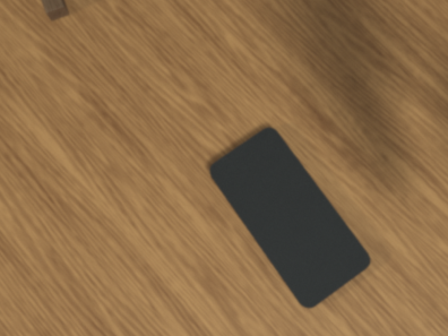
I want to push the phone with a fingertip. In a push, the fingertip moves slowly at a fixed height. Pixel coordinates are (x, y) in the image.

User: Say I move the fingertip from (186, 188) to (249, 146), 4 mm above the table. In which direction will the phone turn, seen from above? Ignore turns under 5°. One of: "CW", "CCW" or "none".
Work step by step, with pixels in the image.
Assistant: In the image, it goes mostly right.
The center of mass is at (288, 215).
The push's line passes above the center of mass.
Pushing right, above the center of mass, turns it clockwise.
Answer: CW
